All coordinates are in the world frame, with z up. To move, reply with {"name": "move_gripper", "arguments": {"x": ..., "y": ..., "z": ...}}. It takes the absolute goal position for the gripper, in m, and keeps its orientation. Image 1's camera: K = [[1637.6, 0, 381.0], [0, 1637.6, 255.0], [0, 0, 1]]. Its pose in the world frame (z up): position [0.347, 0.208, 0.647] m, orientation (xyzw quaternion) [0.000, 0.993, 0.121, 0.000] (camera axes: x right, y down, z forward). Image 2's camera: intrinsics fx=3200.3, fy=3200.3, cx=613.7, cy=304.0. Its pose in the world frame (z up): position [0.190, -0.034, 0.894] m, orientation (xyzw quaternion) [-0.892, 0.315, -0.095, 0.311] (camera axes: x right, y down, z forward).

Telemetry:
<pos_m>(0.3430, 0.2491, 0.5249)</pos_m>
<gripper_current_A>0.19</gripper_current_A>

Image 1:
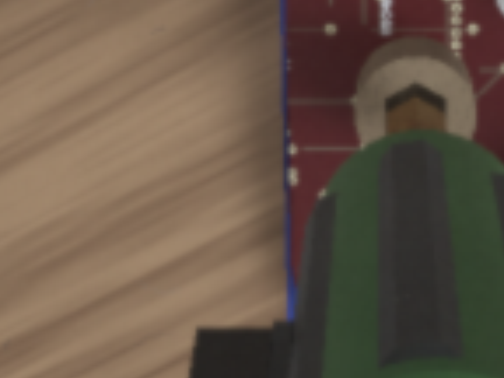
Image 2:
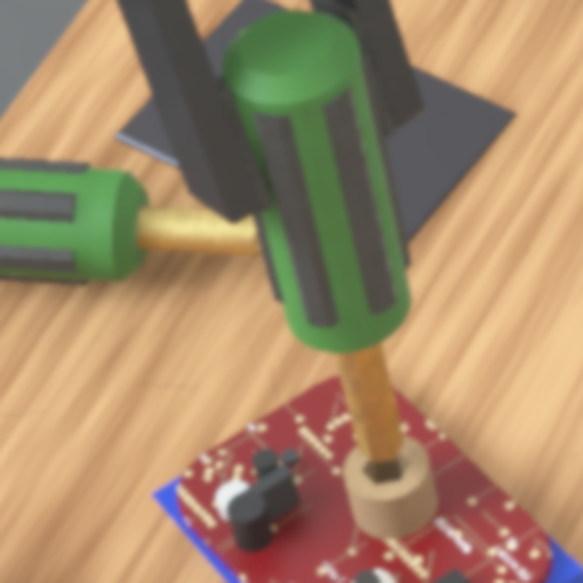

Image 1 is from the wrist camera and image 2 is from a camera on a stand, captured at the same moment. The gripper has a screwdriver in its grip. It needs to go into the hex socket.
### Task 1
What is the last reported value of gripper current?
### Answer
0.19 A
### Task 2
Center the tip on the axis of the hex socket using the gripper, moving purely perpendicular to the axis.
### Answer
{"name": "move_gripper", "arguments": {"x": 0.3429, "y": 0.2490, "z": 0.5249}}
